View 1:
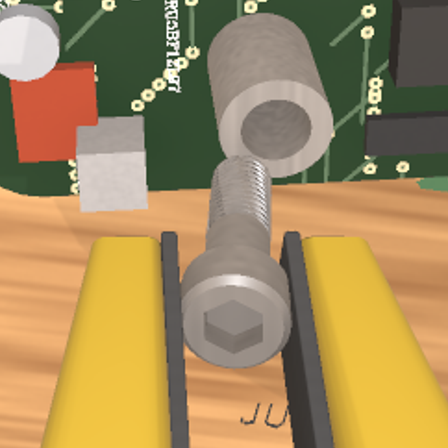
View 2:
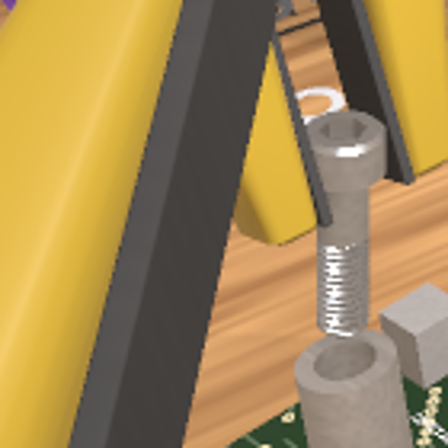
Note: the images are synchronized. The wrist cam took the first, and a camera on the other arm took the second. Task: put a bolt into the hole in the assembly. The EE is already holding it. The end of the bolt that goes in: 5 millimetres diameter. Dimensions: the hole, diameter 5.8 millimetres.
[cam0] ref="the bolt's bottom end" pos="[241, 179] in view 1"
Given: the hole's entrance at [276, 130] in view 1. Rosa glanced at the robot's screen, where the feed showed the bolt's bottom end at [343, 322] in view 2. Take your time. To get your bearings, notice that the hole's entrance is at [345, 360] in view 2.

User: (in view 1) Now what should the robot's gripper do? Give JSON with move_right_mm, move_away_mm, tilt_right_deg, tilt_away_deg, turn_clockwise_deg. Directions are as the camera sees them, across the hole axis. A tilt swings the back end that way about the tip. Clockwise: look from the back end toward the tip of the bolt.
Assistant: {"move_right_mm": 3.6, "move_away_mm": -3.7, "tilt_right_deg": 6, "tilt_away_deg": 6, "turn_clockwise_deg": 0}
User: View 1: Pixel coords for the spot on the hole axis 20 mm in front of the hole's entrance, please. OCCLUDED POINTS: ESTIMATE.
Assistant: [314, 284]
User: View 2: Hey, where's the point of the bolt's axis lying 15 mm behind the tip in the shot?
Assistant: [343, 183]
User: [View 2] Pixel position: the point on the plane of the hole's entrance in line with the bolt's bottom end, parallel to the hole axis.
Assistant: [343, 327]
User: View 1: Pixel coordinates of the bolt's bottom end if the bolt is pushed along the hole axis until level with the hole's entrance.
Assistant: [241, 176]
